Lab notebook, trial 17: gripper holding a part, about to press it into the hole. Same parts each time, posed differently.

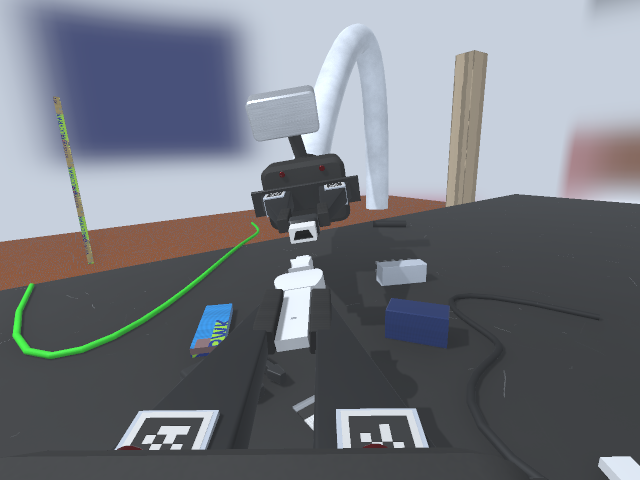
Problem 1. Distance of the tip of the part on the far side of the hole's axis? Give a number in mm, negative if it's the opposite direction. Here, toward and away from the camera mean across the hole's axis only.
3.7

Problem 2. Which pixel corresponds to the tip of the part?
(303, 258)

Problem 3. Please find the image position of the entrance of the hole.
(302, 234)

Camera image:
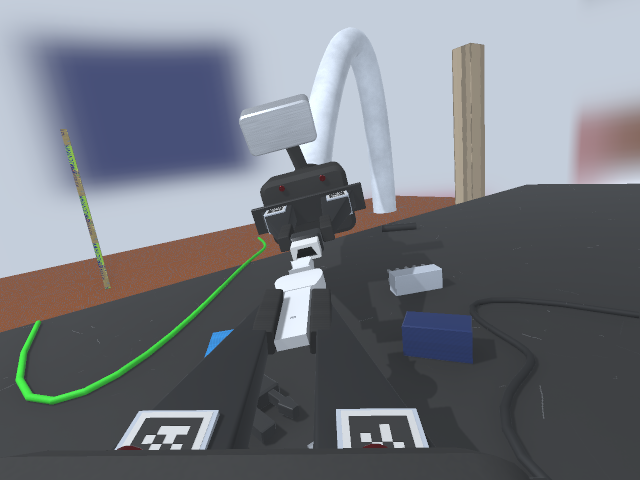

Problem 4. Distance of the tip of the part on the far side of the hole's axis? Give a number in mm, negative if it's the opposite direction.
-0.1

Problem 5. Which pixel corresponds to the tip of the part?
(304, 260)

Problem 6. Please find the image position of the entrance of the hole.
(305, 252)

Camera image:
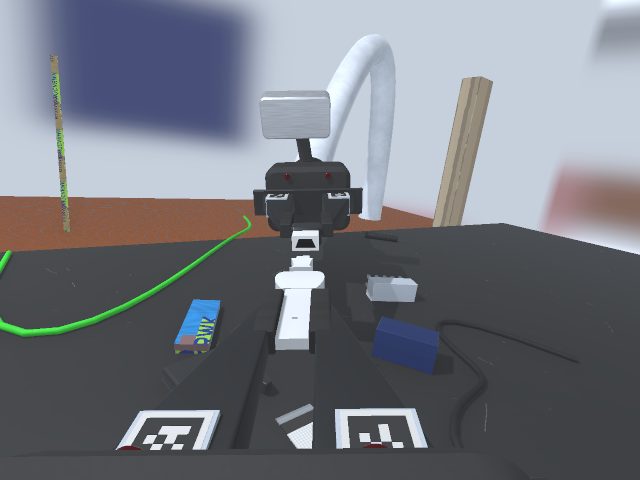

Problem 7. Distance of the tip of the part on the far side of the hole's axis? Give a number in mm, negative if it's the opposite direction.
0.0

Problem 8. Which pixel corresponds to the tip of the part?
(303, 258)

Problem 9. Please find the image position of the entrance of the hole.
(305, 243)

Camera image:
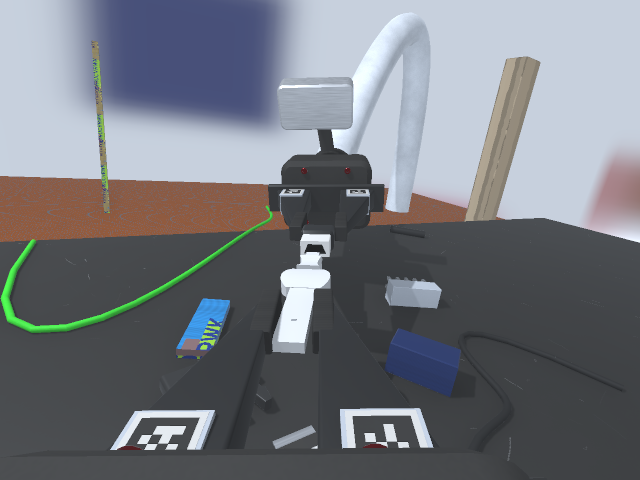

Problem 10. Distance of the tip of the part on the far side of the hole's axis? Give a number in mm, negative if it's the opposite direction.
0.0

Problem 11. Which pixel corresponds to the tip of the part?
(313, 255)

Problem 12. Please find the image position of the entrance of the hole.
(314, 249)

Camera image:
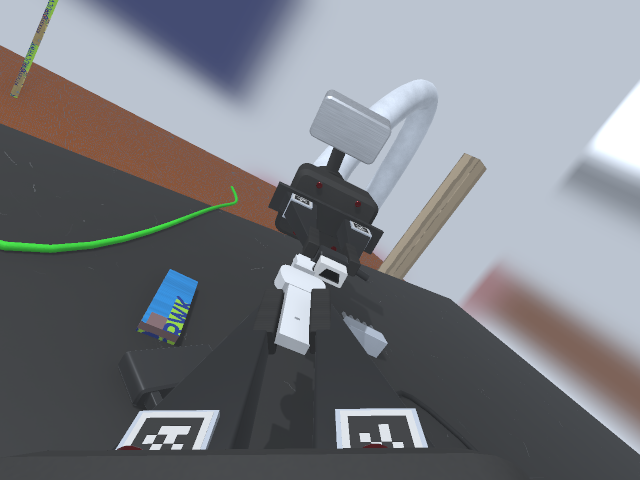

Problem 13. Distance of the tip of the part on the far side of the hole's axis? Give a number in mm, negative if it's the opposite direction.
-9.0

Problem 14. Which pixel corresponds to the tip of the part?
(303, 258)

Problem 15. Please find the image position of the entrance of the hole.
(330, 275)
